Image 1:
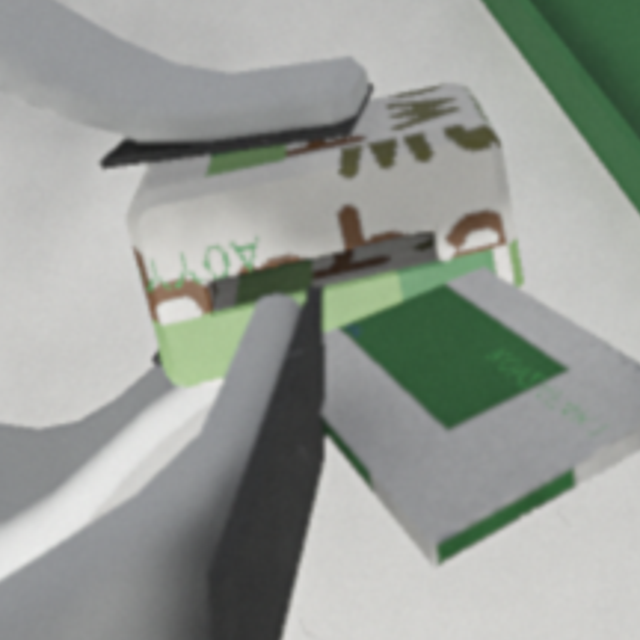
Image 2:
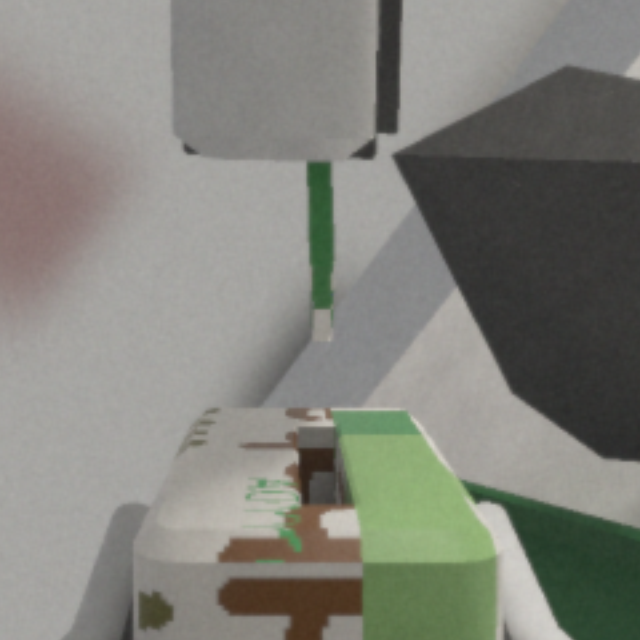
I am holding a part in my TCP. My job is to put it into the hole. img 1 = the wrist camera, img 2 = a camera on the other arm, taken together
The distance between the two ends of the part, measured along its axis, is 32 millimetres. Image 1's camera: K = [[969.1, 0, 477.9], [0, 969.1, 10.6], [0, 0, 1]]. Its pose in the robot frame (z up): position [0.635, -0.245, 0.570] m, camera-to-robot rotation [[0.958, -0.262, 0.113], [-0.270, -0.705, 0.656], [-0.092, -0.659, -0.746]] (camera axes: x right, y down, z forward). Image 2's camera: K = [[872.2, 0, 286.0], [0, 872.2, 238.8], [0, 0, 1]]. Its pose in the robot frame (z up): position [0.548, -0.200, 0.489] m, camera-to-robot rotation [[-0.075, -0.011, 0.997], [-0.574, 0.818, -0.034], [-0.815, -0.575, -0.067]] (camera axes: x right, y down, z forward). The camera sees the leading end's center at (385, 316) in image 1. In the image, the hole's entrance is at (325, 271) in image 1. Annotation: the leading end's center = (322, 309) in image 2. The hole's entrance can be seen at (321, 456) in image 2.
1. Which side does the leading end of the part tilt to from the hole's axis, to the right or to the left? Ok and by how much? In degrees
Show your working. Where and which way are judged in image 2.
Leading end at (322, 309)
10 mm back along its center line: (319, 210)
If it were straight, that would be at (322, 201)
The difference has a component of 3.0 px to the left
At about 10.55 px/mm, that's 3.0 / 10.55 = 0.3 mm
Its back end leans asin(0.3 / 10) = 2° that way, so its leading end points to the right
Final answer: 2° right
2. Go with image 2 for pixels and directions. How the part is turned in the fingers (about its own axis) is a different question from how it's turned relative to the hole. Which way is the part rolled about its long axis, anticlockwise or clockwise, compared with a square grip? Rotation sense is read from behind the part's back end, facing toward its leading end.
Anticlockwise
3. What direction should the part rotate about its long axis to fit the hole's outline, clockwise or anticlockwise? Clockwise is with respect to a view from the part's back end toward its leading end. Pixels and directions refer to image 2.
Anticlockwise
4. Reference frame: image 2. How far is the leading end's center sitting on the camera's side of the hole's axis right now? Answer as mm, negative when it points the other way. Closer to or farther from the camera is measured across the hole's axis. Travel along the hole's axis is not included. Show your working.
Image 2: leading end at (322, 309), hole at (321, 456)
Image 1: leading end at (385, 316), hole at (325, 271)
Let g be the gap along the axis, d the offset away from image 2's camera, and s the offset to the right in image 2
s ≈ 0.1 mm
In image 2 it looks 13.3 mm out along the axis: 0.97 g + 0.25 d = 13.3
In image 1 it looks 5.8 mm across the axis (right is positive): 0.99 d + 0.12 s = 5.8
Solving: g = 12.2 mm, d = 5.8 mm
Final answer: -5.8
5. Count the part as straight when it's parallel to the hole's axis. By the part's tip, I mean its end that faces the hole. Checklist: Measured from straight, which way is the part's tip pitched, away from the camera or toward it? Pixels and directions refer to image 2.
The tip is pitched 22° toward the camera.
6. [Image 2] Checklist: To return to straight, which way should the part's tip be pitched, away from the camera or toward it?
The tip should be pitched 22° away from the camera.
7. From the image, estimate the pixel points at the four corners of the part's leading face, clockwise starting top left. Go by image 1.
(270, 353), (483, 266), (486, 284), (274, 373)
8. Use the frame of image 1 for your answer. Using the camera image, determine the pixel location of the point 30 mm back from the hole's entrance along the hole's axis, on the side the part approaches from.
(331, 437)
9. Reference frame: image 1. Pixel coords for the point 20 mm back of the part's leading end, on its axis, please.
(489, 404)
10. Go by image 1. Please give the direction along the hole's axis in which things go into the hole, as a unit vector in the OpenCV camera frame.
[-0.17, -0.20, 0.97]
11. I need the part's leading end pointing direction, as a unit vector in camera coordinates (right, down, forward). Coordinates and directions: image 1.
[-0.52, -0.10, 0.85]
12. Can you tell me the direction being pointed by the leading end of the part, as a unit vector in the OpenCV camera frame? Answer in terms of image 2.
[0.01, 0.93, -0.36]
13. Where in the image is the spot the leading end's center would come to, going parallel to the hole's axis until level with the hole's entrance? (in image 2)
(321, 440)
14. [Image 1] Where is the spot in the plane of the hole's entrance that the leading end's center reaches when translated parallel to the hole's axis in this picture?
(377, 262)
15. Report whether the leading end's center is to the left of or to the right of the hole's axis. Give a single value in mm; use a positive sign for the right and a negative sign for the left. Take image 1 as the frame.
5.8
